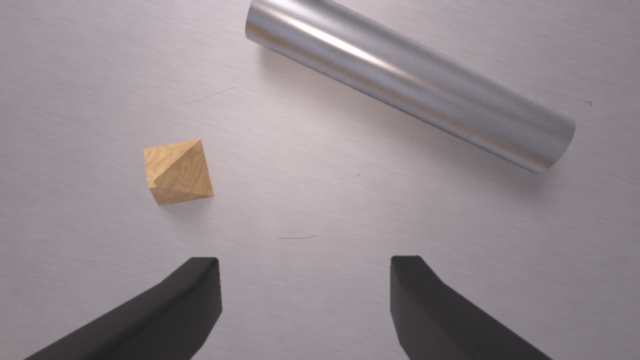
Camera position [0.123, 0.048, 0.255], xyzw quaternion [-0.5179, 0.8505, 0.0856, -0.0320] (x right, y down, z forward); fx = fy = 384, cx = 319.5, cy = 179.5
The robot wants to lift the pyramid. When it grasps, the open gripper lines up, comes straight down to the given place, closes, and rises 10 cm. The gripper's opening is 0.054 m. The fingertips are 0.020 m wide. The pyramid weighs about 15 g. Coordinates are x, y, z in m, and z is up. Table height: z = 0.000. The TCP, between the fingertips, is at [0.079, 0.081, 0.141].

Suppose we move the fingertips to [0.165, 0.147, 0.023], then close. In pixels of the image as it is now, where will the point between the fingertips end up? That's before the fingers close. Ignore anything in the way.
[156, 124]

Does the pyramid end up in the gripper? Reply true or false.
false

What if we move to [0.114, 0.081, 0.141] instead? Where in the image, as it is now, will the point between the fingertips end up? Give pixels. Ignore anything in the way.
[251, 189]
